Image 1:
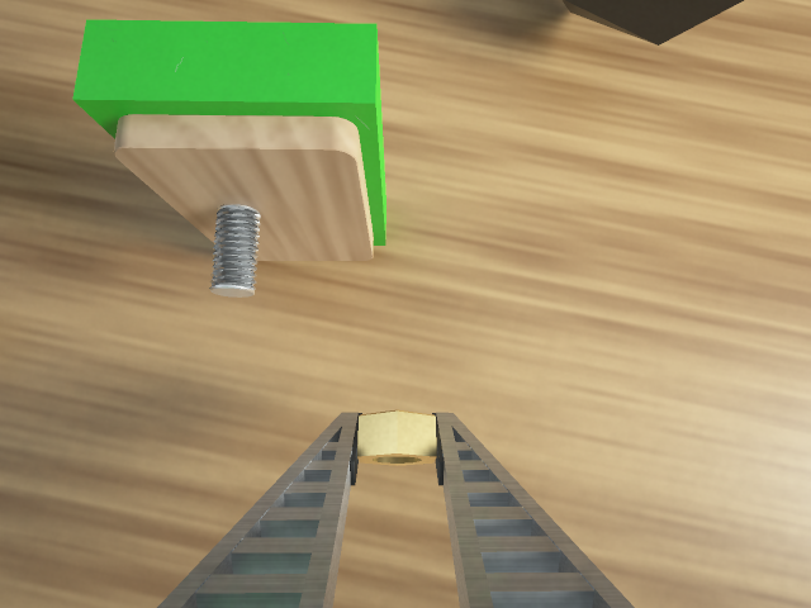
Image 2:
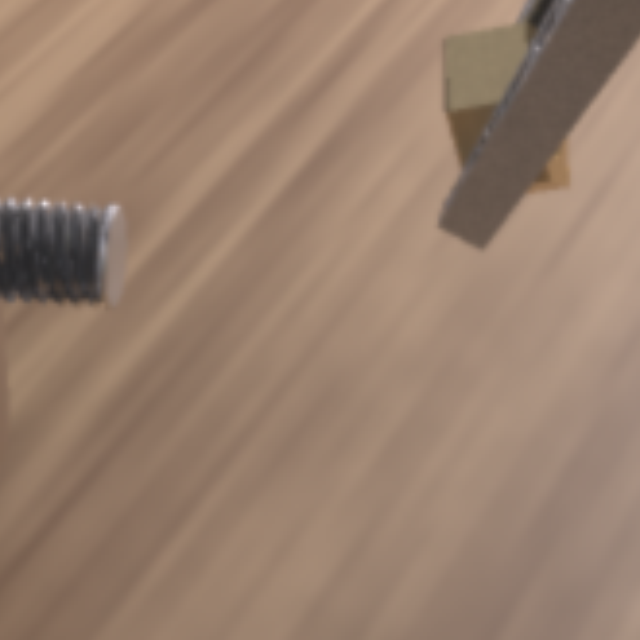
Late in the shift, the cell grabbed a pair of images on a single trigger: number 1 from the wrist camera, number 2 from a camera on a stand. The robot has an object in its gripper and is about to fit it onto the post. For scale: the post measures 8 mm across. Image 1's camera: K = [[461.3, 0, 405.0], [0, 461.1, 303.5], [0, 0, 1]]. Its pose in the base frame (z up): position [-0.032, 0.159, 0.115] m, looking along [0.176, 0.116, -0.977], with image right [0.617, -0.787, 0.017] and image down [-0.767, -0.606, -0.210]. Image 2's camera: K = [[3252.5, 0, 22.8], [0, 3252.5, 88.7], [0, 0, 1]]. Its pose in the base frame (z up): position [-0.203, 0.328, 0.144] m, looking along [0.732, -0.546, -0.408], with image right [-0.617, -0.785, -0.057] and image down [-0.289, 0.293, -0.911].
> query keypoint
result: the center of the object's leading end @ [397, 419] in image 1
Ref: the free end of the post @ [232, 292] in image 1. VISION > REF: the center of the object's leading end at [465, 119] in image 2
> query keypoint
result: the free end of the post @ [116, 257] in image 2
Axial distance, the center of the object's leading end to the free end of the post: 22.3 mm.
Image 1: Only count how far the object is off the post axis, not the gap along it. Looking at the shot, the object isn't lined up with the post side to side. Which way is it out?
Right
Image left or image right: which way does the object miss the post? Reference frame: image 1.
Image right
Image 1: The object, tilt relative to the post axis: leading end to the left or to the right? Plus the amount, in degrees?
Right, 3°
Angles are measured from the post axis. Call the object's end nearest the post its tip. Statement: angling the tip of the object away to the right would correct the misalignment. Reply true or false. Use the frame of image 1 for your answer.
false
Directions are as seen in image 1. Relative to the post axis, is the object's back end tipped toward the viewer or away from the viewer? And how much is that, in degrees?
Toward, 14°
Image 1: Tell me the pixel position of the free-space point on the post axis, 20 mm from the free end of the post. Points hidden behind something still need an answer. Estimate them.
[223, 406]
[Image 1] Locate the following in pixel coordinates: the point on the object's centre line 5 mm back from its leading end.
[397, 449]
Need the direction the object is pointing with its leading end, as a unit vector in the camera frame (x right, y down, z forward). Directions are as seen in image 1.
[0.00, -0.90, 0.44]
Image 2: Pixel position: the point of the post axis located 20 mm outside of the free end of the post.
[385, 273]
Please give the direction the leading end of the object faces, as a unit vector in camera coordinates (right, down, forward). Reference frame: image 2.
[-0.92, 0.18, 0.34]
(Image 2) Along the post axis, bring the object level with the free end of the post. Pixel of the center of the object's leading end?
[194, 106]
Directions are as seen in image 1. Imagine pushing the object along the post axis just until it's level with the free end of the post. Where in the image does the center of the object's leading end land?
[397, 295]
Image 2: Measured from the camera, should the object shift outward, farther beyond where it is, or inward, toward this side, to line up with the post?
Inward
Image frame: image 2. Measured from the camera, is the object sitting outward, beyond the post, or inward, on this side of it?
Outward
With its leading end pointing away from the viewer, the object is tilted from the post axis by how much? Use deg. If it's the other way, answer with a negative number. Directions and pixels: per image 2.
7
